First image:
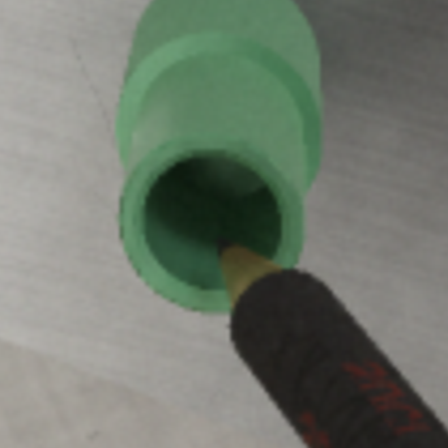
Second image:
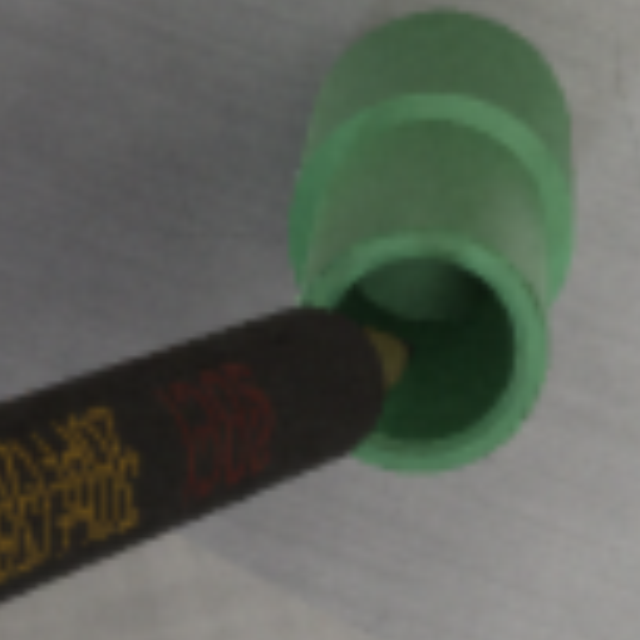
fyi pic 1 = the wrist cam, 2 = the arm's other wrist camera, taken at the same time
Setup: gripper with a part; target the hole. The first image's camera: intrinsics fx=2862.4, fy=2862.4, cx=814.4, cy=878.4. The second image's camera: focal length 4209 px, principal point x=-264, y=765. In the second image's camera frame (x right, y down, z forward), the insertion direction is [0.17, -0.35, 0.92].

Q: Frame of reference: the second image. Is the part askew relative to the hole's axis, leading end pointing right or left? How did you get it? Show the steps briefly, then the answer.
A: Leading end at x=407, y=347
50 mm back along its center line: x=132, y=451
If it were straight, that would be at x=383, y=576
The difference has a component of 258.8 px left
At about 17.72 px/mm, that's 258.8 / 17.72 = 14.6 mm
Its tail end leans asin(14.6 / 50) = 17° that way, so its leading end points right
Answer: Right

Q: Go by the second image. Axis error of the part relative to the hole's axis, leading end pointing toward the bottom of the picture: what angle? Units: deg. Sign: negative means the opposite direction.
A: 7
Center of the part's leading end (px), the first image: x=220, y=241
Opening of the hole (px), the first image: x=212, y=225
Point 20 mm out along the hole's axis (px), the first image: x=206, y=287
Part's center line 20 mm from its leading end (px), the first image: x=285, y=323
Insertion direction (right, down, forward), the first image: [-0.16, -0.47, 0.87]
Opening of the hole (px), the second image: x=418, y=352
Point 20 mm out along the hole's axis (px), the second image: x=410, y=434
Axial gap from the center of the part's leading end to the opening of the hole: 2.3 mm
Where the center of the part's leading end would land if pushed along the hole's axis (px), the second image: x=408, y=339
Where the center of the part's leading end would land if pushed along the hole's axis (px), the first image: x=220, y=235

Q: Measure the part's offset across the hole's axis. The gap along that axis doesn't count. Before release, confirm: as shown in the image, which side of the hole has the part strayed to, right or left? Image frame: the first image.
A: Right
